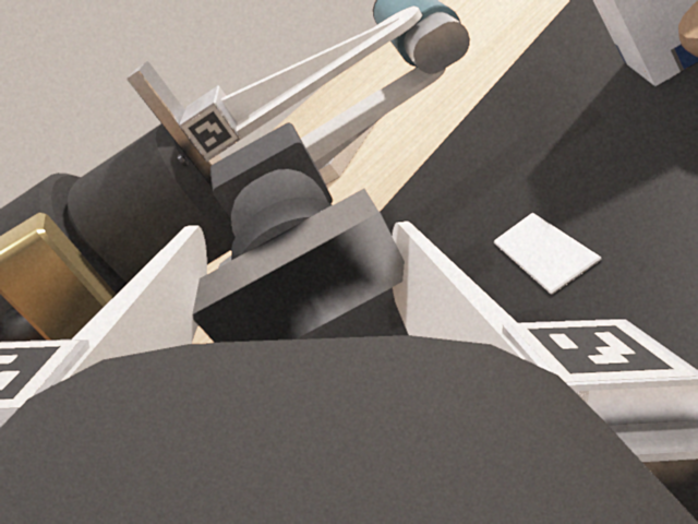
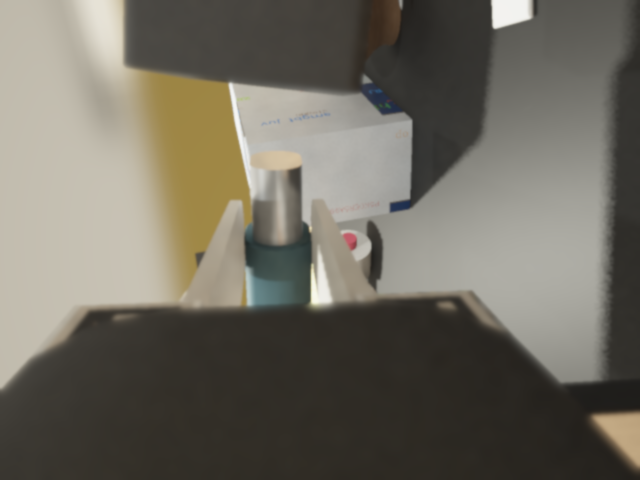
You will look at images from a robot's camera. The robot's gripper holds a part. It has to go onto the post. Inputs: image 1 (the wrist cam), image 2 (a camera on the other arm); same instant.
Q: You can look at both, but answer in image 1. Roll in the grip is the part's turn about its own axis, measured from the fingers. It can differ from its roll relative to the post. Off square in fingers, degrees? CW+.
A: -27°

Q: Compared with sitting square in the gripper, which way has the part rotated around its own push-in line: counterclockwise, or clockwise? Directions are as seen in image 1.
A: It has rotated counterclockwise, by 27 degrees.

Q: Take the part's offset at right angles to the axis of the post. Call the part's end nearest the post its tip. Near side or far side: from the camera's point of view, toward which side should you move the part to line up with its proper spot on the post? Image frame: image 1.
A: Near side

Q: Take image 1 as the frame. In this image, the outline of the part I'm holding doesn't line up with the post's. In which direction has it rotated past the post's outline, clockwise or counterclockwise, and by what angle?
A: Clockwise, 5°.

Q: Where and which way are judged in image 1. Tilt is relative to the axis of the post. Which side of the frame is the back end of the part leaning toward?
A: Right

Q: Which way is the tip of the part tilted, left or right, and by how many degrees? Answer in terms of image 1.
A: Left, 9 degrees

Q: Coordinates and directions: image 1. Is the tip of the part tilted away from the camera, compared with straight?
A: No

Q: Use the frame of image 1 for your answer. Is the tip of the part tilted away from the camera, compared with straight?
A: No

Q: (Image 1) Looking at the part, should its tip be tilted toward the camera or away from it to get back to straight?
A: away

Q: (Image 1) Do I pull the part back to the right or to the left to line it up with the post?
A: right

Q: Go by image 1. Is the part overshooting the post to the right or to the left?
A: left

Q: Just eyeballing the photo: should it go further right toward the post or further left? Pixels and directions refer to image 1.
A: It should go further right.
